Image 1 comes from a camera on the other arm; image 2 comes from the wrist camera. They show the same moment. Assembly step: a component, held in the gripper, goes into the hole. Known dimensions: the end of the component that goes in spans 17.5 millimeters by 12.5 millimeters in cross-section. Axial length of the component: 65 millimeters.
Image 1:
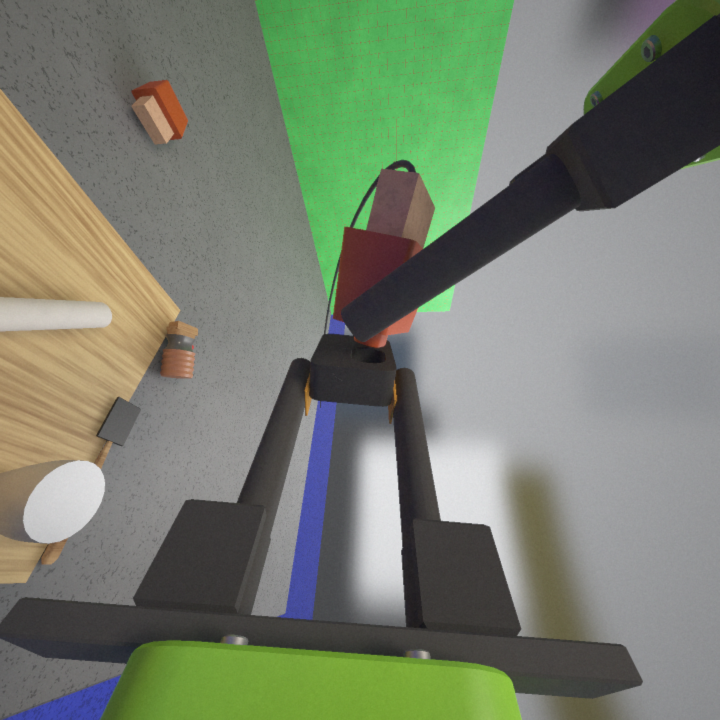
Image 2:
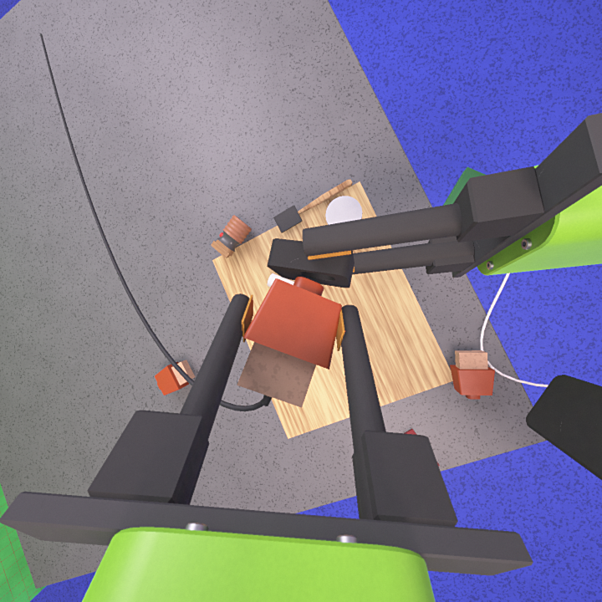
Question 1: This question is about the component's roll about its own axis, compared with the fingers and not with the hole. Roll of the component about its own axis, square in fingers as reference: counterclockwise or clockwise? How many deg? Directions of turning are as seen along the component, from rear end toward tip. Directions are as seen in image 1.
9 degrees clockwise
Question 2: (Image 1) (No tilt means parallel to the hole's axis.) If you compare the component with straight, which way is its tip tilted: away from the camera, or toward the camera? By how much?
Toward the camera, 7 degrees
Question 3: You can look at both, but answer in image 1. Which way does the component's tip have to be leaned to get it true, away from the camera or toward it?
Away
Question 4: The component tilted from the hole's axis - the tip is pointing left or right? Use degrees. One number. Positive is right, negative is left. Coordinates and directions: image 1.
-9
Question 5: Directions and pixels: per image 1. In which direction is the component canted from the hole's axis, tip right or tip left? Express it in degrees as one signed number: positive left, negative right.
9
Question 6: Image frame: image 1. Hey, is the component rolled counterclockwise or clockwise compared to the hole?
Clockwise
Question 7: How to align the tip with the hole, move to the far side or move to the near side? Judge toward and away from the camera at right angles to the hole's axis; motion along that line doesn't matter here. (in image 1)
Near side
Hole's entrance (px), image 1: [368, 354]
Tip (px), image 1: [369, 342]
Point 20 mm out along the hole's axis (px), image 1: [373, 310]
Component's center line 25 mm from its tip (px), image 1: [384, 288]
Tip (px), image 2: [309, 283]
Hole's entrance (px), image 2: [317, 276]
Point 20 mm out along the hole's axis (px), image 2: [310, 310]
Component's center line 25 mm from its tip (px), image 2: [295, 323]
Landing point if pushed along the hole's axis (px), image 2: [311, 275]
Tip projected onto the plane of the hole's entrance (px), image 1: [368, 352]
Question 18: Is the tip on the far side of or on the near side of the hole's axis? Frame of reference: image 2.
Far side
